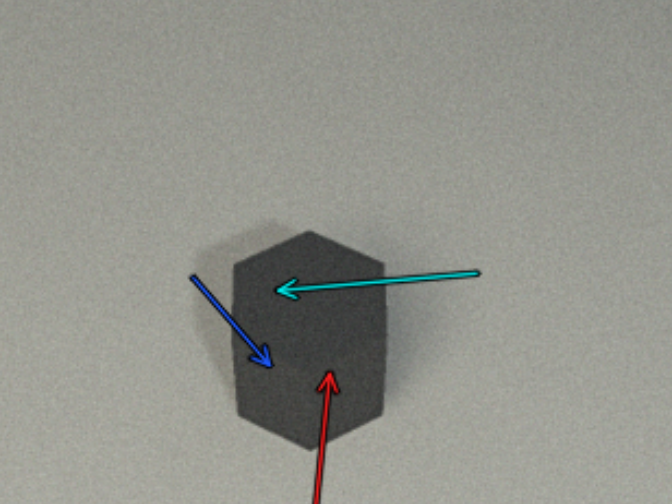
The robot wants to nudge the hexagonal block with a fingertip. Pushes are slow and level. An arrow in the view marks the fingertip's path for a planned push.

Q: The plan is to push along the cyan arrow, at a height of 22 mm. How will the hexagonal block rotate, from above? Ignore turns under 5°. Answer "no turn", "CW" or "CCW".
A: CCW
